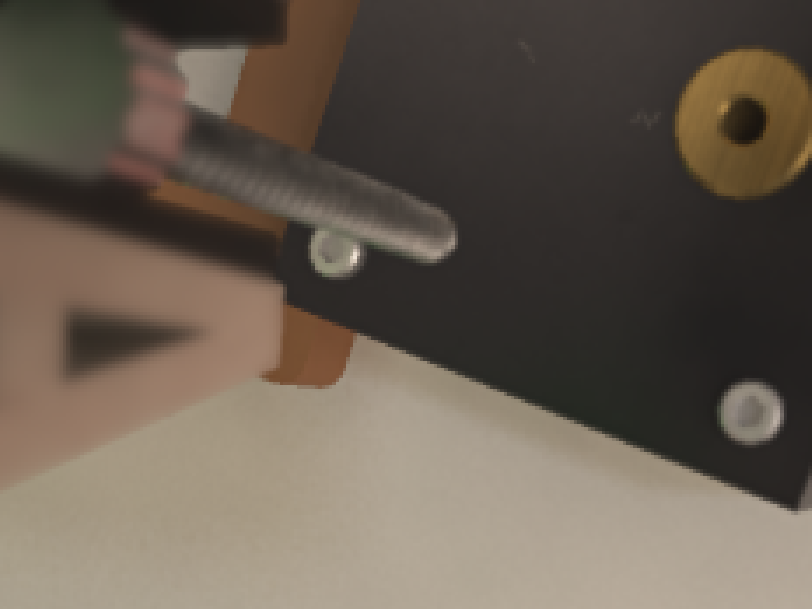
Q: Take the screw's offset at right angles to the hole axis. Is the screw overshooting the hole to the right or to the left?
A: left
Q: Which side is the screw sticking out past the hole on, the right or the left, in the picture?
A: left
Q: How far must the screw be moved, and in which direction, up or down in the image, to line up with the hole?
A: 11.5 mm up
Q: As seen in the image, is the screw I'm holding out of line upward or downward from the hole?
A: downward
